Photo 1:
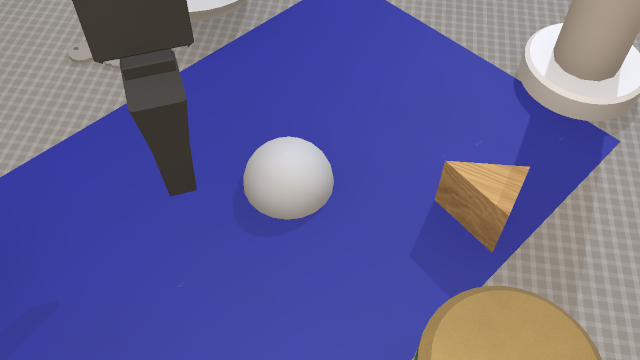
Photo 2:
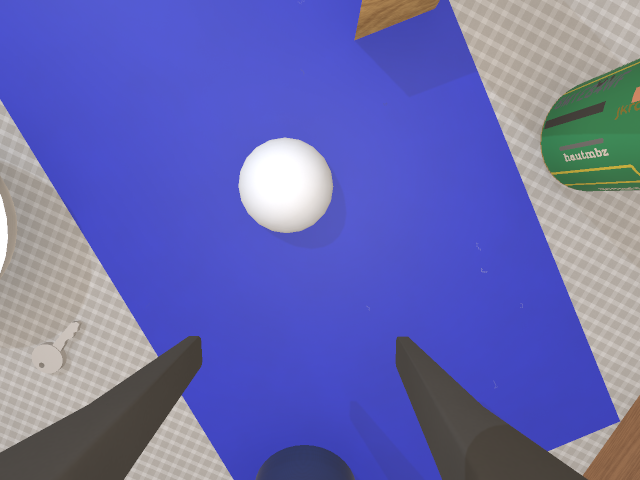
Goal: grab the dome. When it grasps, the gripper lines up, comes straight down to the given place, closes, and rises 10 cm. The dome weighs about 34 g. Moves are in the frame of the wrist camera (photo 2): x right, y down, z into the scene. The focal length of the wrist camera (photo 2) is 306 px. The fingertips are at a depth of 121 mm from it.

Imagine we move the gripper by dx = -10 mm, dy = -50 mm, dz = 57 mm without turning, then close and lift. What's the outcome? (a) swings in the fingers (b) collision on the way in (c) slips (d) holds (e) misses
e
